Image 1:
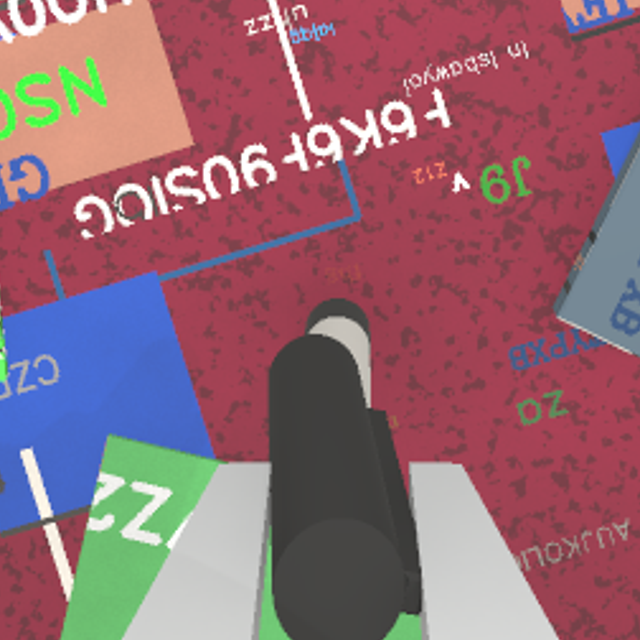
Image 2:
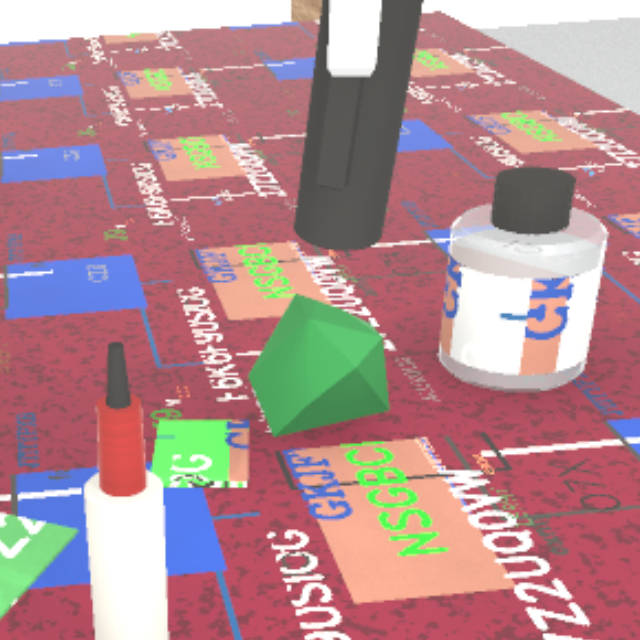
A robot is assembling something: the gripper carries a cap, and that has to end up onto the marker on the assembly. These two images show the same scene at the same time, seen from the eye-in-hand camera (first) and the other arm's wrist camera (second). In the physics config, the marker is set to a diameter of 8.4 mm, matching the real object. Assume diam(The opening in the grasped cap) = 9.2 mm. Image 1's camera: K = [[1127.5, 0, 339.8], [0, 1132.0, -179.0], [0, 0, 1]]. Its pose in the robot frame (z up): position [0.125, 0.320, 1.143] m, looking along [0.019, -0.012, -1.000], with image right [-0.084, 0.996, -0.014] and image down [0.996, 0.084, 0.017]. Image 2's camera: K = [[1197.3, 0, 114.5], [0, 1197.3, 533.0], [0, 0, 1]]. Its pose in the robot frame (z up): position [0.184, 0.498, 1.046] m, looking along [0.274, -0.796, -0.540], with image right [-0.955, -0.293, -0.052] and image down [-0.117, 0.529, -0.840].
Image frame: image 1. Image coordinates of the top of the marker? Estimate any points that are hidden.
[330, 537]

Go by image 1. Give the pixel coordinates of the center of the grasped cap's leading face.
[313, 381]

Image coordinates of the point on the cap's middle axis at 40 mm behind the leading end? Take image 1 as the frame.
[332, 535]

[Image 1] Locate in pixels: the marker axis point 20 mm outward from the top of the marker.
[327, 629]

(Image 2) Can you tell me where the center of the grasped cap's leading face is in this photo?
[337, 232]

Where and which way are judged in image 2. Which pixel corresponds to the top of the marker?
[115, 344]

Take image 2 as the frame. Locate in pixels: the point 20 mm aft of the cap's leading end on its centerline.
[357, 98]

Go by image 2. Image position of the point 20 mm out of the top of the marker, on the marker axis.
[108, 225]

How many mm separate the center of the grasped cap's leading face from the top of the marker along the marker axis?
19 mm

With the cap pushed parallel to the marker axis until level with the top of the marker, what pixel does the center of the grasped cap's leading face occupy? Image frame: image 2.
[331, 348]

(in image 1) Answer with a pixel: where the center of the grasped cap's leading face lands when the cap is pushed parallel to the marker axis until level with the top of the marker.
[318, 320]

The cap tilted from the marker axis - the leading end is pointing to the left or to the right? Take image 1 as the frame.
Left

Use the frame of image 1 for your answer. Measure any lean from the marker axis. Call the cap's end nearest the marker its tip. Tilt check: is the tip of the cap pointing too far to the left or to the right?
left

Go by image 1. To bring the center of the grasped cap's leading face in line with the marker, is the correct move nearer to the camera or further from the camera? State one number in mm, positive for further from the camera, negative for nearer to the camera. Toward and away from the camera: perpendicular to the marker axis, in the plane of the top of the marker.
35

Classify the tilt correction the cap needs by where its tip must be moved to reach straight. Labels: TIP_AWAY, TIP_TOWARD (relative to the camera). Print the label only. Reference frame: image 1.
TIP_TOWARD

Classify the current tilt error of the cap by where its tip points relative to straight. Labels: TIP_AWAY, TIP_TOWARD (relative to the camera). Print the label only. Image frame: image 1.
TIP_AWAY

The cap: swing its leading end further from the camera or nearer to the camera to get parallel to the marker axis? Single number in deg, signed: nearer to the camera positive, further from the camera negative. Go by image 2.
5.8
